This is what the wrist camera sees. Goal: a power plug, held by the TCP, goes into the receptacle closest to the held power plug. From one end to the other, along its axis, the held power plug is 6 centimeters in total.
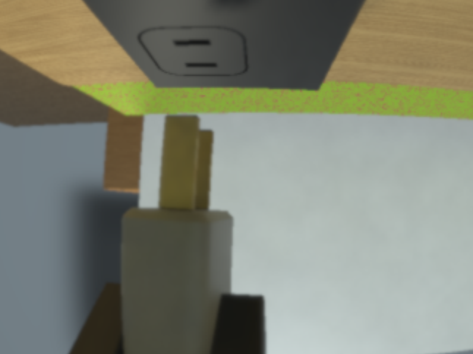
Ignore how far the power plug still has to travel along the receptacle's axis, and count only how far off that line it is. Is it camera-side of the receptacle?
Yes.
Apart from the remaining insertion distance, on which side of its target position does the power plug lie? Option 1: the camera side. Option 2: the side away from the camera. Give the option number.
1
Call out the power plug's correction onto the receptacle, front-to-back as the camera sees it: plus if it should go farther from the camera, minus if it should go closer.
+4 mm
